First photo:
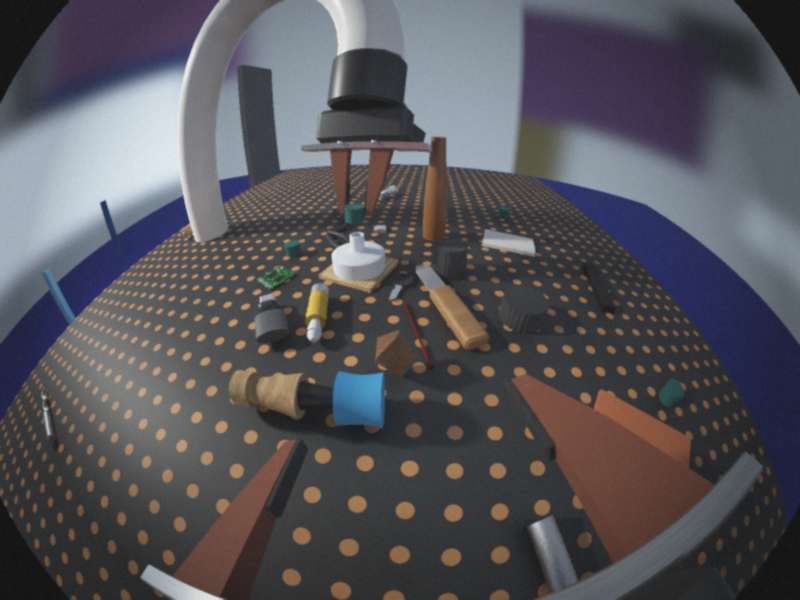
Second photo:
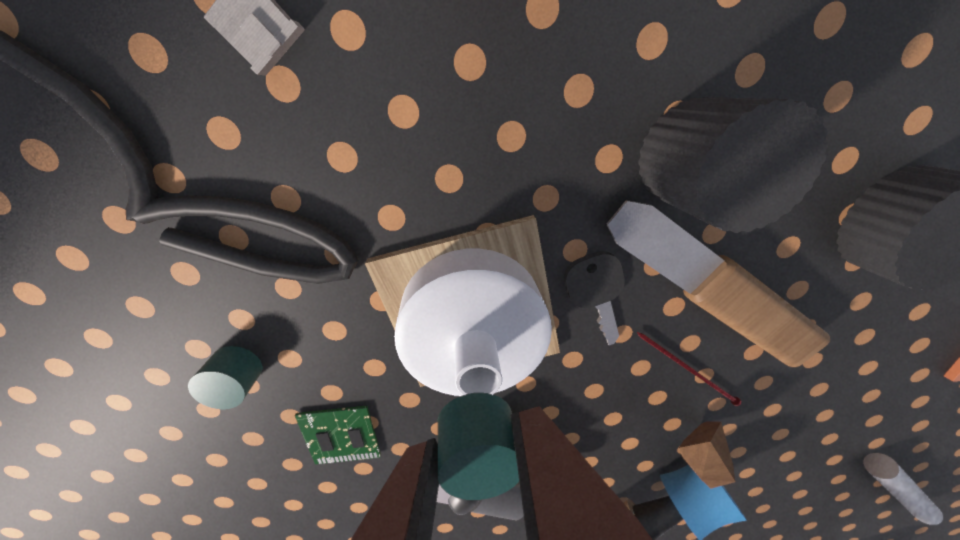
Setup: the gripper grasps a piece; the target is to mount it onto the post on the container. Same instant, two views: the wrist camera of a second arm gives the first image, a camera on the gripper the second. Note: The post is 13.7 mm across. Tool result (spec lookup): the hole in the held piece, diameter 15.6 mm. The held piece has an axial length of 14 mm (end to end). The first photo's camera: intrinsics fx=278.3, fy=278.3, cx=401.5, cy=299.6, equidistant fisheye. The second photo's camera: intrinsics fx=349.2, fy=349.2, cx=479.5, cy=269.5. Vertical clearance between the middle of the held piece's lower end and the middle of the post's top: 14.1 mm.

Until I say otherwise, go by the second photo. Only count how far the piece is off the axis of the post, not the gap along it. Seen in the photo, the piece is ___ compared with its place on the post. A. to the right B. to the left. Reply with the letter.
B
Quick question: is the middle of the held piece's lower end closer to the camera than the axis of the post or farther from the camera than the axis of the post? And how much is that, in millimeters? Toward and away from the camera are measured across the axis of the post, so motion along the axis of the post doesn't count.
2.0 mm closer
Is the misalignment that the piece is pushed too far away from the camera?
No
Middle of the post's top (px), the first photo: (356, 234)
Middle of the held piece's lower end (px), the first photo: (355, 220)
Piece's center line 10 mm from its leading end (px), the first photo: (355, 210)
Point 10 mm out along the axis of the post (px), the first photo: (356, 225)
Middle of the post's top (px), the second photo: (479, 382)
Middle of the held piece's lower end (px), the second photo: (474, 418)
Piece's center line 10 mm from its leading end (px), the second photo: (479, 456)
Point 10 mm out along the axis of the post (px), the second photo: (482, 410)
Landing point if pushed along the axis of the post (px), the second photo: (471, 377)
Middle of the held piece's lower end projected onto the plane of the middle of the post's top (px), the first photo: (356, 233)
